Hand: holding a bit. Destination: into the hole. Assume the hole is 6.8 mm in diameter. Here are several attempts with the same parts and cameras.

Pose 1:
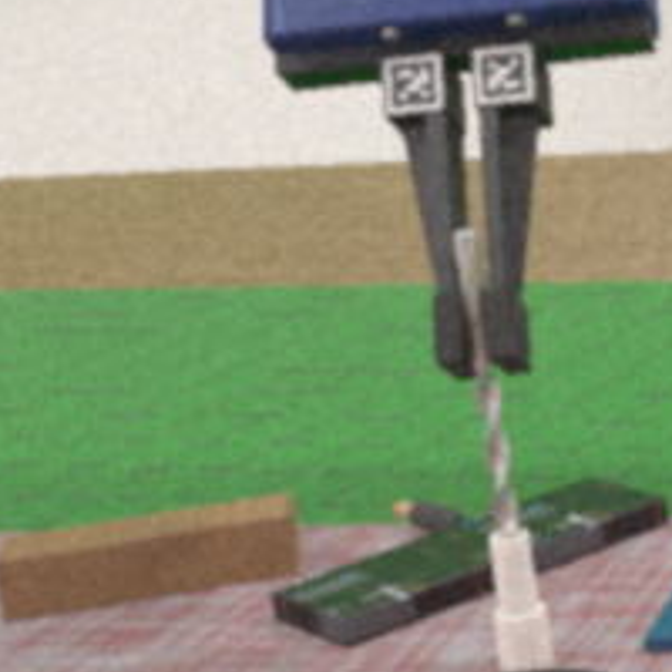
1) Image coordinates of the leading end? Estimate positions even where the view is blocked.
(508,530)
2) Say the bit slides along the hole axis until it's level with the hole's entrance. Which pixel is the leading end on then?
(508,534)
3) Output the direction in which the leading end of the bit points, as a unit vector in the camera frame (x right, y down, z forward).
[0.11, 0.97, 0.20]

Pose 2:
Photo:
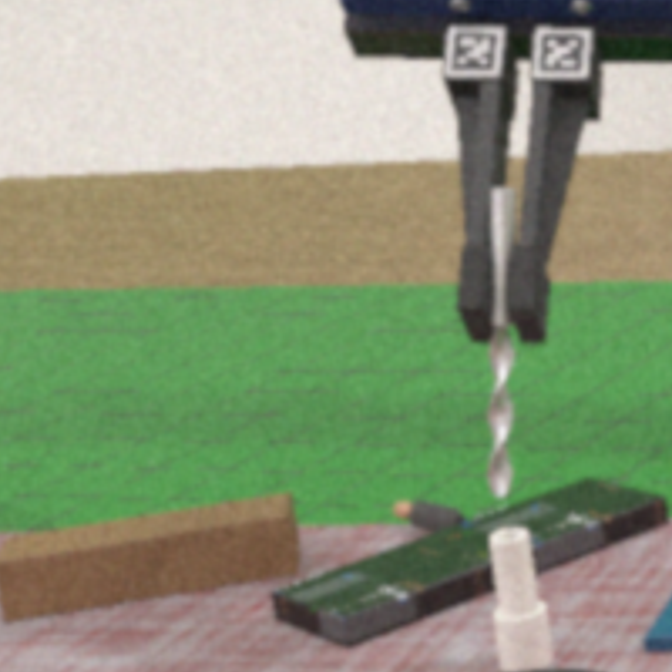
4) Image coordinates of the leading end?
(499,494)
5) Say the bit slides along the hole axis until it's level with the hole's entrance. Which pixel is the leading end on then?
(504,530)
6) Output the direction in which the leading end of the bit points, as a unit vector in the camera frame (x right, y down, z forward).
[-0.02, 1.00, 0.03]

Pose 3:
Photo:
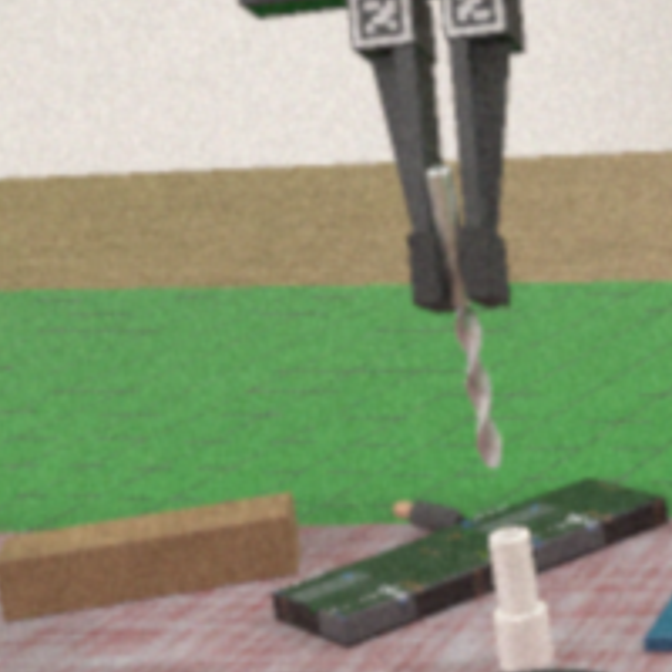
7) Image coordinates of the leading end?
(492,463)
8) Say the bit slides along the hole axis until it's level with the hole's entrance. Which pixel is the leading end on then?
(502,533)
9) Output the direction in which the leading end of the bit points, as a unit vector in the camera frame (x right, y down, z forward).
[0.12, 0.95, 0.30]

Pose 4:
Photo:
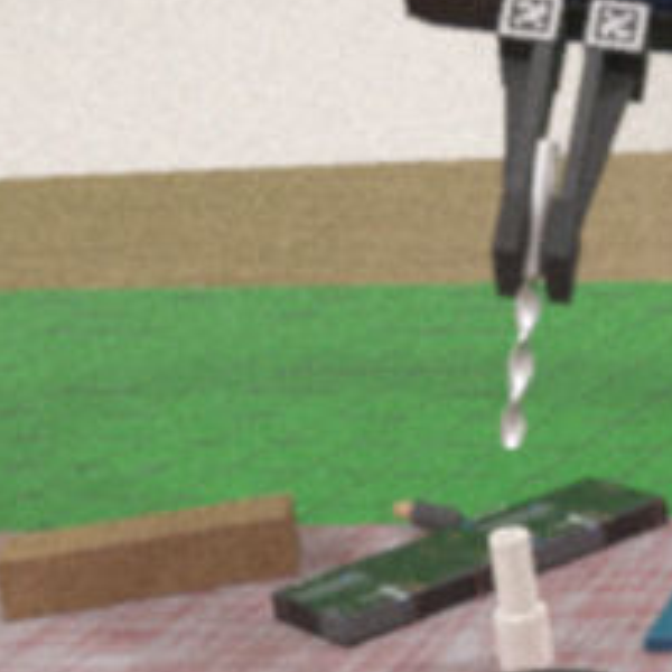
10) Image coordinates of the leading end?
(510,446)
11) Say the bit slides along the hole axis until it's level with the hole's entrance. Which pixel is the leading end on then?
(522,534)
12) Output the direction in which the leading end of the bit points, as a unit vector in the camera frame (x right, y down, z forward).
[-0.12, 0.99, -0.09]

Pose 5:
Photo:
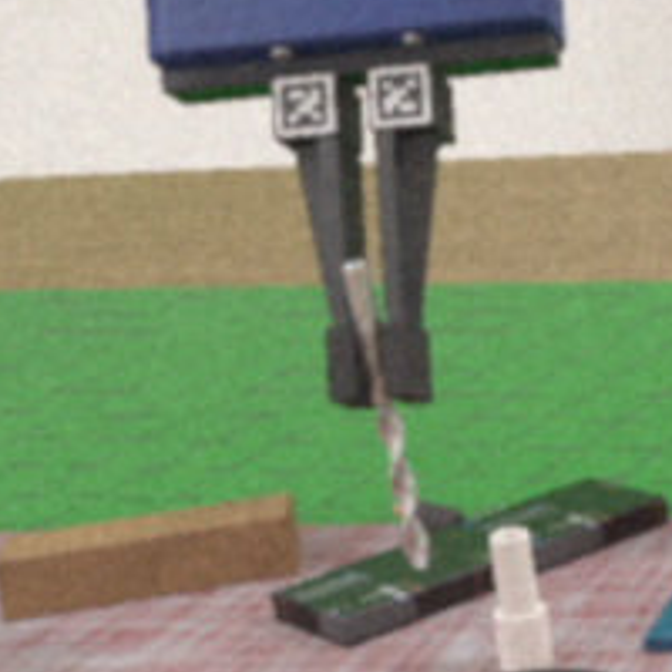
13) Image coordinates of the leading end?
(419,564)
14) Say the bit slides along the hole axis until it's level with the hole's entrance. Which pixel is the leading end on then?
(419,565)
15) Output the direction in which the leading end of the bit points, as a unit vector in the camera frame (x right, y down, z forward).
[0.15, 0.96, 0.25]

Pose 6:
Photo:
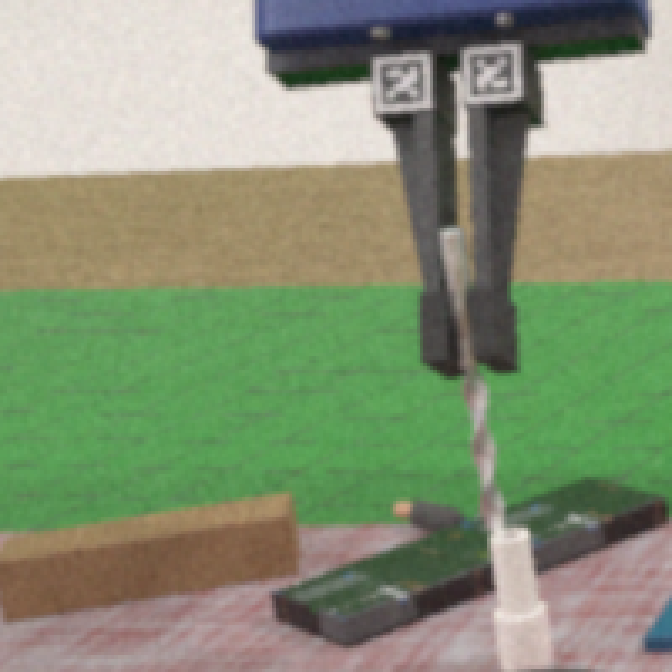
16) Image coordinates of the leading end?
(495,529)
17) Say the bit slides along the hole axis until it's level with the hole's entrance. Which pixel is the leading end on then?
(495,534)
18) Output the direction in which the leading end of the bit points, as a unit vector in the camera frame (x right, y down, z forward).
[0.11, 0.97, 0.20]

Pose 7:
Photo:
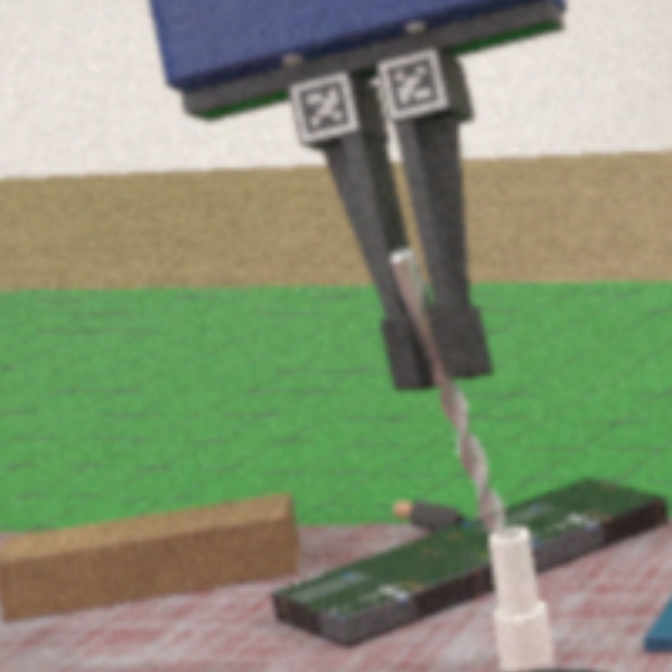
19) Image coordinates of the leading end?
(497,529)
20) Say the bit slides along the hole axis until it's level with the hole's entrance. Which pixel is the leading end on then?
(497,531)
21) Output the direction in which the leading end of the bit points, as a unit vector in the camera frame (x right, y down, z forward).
[0.25, 0.91, 0.33]

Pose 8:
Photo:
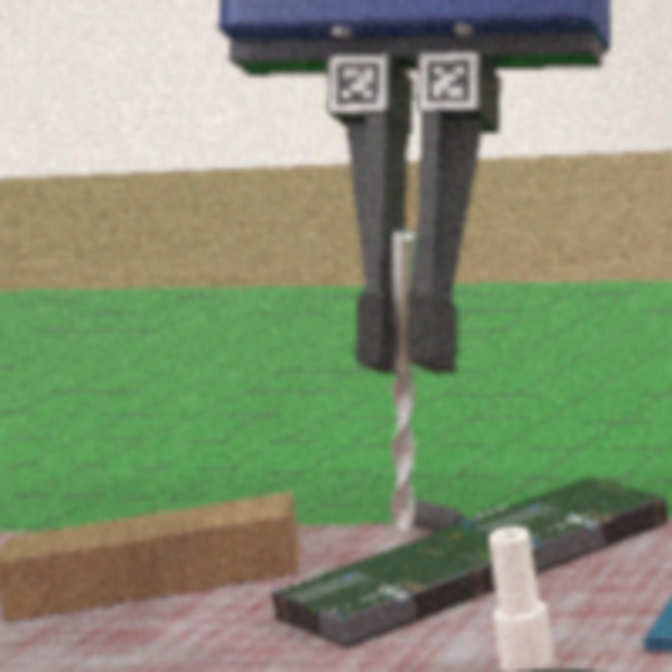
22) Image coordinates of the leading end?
(402,526)
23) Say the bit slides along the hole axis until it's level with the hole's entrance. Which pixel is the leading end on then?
(403,529)
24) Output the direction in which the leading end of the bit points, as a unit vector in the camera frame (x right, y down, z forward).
[-0.05, 0.98, 0.21]
